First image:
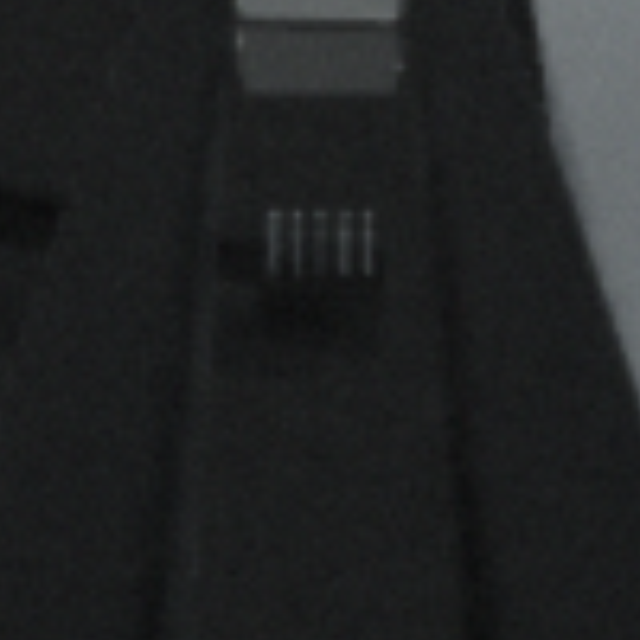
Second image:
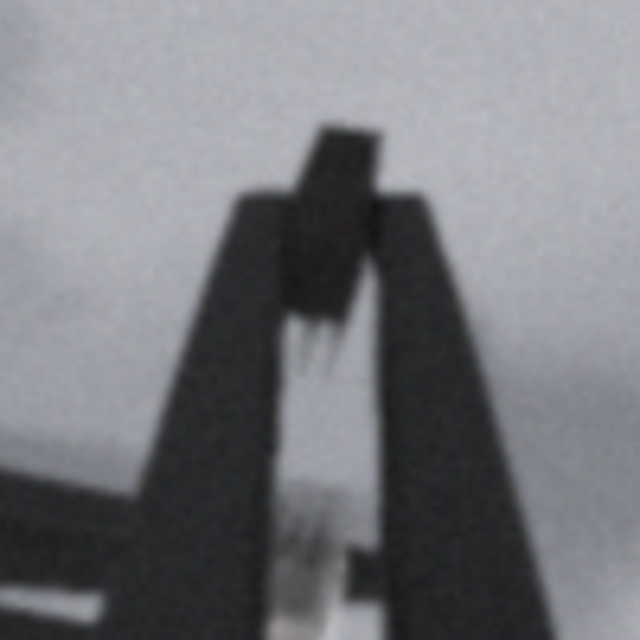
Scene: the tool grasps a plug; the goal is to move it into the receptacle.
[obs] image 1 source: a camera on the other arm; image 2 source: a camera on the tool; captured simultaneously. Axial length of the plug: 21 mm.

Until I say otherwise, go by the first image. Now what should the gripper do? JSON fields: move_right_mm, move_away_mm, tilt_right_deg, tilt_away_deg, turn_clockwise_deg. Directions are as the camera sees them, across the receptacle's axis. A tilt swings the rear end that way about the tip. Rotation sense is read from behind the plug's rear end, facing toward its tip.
{"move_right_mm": 0.0, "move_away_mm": 0.0, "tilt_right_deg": 0, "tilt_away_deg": 0, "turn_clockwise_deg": 0}
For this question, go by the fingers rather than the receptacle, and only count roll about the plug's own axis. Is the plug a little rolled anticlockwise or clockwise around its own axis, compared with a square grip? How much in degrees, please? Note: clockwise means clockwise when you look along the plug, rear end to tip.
10° clockwise
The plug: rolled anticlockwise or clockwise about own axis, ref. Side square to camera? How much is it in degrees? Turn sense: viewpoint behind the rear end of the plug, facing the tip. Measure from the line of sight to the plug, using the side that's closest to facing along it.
1° anticlockwise
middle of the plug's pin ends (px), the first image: (320, 222)
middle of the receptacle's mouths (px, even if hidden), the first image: (320, 67)
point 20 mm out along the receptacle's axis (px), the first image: (320, 204)
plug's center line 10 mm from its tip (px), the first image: (320, 280)
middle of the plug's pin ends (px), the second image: (324, 347)
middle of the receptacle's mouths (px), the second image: (308, 525)
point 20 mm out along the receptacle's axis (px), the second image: (322, 372)
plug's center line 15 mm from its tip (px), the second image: (335, 214)
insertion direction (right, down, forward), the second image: [-0.05, 0.90, 0.43]
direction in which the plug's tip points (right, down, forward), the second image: [-0.05, 0.90, 0.43]
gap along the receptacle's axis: 22.9 mm
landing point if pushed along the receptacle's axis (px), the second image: (308, 525)
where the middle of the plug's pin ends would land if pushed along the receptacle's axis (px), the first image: (320, 67)
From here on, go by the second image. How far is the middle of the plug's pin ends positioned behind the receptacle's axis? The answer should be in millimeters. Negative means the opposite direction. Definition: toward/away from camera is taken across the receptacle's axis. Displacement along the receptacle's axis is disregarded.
0.0
